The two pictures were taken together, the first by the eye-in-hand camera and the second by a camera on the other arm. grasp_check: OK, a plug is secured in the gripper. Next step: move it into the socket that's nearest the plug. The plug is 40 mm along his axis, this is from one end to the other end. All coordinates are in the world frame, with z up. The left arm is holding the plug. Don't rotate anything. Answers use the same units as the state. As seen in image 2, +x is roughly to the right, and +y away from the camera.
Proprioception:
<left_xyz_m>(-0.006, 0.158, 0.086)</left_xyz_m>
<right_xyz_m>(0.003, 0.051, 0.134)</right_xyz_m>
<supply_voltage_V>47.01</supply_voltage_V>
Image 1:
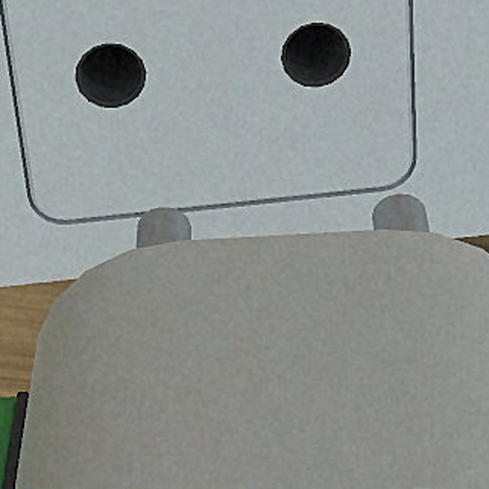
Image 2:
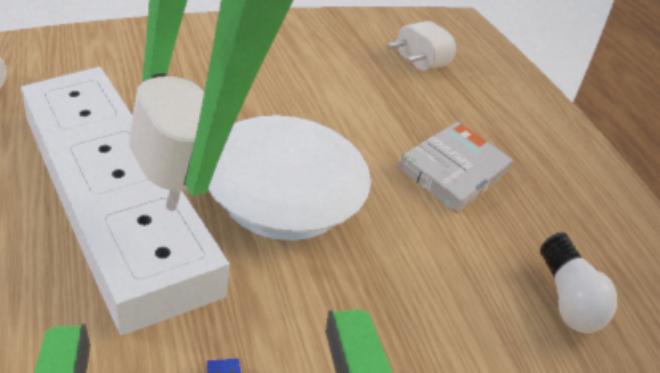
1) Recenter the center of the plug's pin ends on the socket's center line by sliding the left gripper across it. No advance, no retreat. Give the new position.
(-0.009, 0.152, 0.086)
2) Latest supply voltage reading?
47.01 V
